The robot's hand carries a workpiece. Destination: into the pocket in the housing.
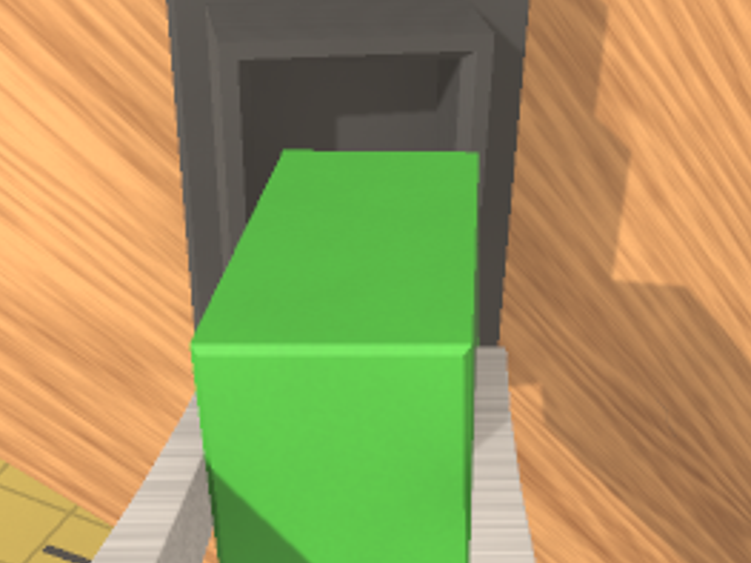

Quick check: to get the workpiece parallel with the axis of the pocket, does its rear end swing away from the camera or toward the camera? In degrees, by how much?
Away, 13°
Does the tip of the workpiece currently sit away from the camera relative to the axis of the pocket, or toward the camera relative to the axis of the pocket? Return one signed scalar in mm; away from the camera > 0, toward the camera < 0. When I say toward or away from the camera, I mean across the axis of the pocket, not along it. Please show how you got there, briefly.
Tip at (386, 262), pocket at (360, 185)
Gap along the axis ≈ 19.3 mm
Pushed straight in, it lands at (360, 203)
Its miss has a component of 16.1 px away from the camera
Scale that way ≈ 5.12 px/mm
Offset = 16.1 / 5.12 = 3.1 mm
So: 3.1
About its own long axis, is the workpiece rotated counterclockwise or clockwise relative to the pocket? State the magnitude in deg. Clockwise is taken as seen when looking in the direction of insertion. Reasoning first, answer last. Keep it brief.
Across its tip, its midline runs from (299, 262) to (473, 262)
Matched to the pocket, that would run from (299, 258) to (472, 266)
So it's rolled about 3° counterclockwise
So: Counterclockwise, 3°
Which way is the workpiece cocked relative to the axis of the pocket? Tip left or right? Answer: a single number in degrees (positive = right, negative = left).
14
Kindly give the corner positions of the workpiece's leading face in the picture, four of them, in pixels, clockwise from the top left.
(291, 154), (472, 155), (473, 360), (307, 360)
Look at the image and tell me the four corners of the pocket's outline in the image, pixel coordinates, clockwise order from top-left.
(251, 71), (464, 62), (451, 281), (262, 301)
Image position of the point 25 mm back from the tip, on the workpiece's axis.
(371, 340)
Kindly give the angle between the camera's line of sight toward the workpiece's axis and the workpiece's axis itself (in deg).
26°
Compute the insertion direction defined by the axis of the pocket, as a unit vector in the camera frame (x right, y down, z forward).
[-0.34, -0.53, 0.77]
